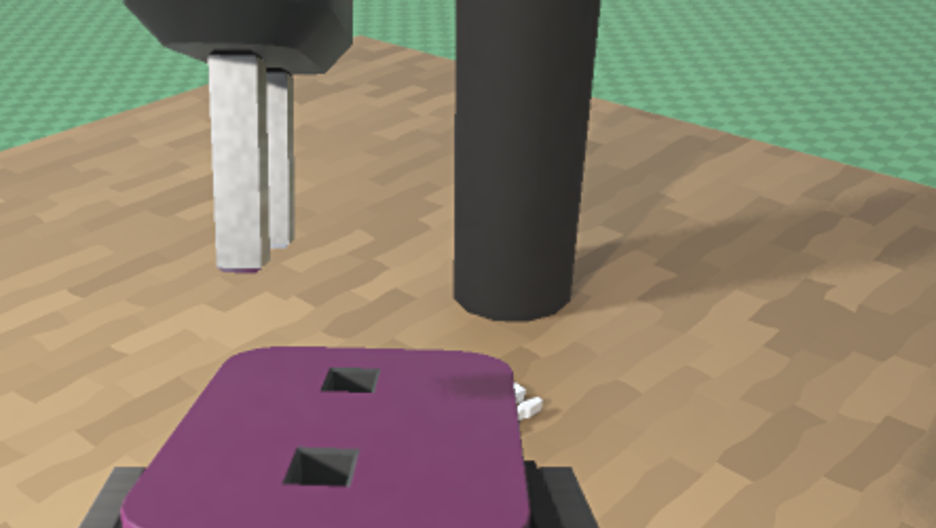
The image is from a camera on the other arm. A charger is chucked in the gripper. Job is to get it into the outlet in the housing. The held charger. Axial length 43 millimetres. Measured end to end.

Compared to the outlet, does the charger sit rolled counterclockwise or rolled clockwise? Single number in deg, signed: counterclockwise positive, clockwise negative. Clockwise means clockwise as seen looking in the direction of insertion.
+3
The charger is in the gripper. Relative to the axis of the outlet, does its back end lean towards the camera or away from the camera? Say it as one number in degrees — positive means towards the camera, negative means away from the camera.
-5
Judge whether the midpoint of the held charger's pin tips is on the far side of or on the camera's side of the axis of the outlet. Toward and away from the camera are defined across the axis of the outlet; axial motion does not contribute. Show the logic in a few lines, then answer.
Leading end at (261, 256), outlet at (338, 418)
Gap along the axis ≈ 10.8 mm
Pushed straight in, it lands at (266, 357)
Its miss has a component of 62.1 px away from the camera
Scale that way ≈ 3.27 px/mm
Offset = 62.1 / 3.27 = 19.0 mm
So: Far side
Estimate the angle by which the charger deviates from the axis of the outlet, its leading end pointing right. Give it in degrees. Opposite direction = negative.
-2
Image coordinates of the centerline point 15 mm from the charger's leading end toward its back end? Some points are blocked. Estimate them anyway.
(257, 98)
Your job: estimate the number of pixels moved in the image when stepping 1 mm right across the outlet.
10.8
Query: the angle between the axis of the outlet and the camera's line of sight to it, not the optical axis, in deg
69
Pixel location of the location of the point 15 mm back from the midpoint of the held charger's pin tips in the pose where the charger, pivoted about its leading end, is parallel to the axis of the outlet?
(252, 98)
